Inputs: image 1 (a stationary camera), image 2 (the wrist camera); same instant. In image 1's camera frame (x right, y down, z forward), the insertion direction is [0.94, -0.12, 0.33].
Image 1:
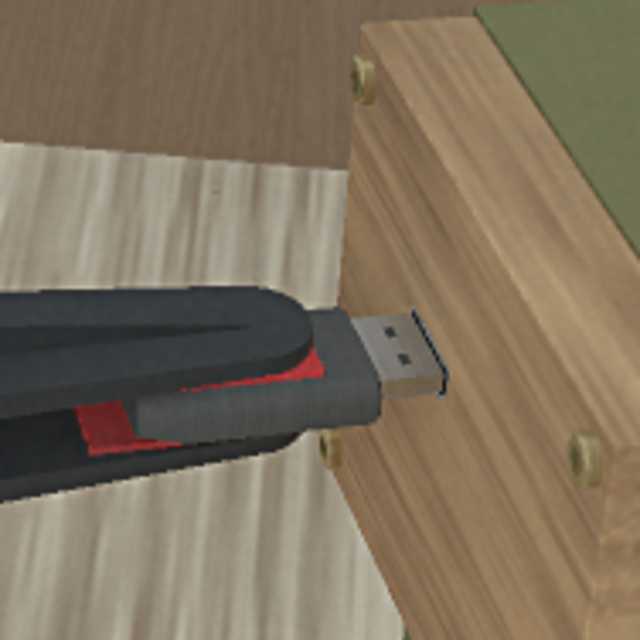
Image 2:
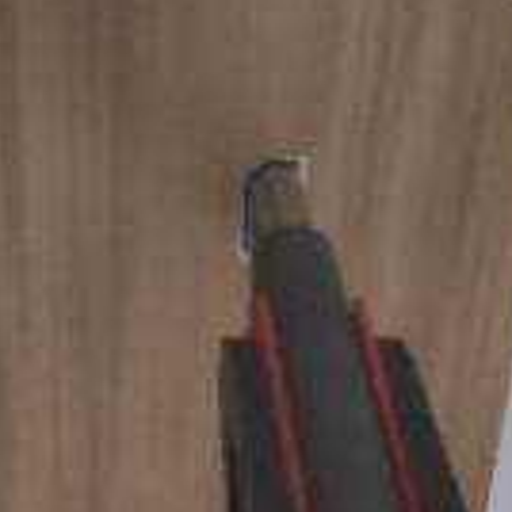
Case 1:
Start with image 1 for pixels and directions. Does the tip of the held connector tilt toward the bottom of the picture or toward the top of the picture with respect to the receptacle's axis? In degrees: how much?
0°
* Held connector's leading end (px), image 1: (427, 357)
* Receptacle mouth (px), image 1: (428, 357)
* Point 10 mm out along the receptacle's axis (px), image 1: (353, 364)
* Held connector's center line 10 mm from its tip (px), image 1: (352, 365)
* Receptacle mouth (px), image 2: (269, 214)
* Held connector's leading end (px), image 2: (269, 216)
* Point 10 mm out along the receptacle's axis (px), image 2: (288, 306)
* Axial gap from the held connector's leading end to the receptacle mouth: 0.2 mm
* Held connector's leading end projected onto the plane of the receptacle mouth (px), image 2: (269, 214)
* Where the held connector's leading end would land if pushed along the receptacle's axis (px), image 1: (428, 357)
